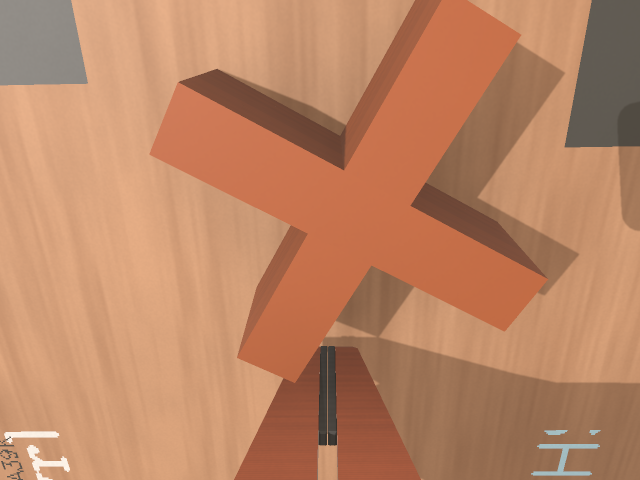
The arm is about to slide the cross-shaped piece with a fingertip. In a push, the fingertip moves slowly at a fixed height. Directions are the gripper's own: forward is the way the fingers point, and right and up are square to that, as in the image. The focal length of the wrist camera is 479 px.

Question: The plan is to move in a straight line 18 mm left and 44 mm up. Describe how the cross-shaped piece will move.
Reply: It slides, and turns clockwise by about 35° (seen from above).
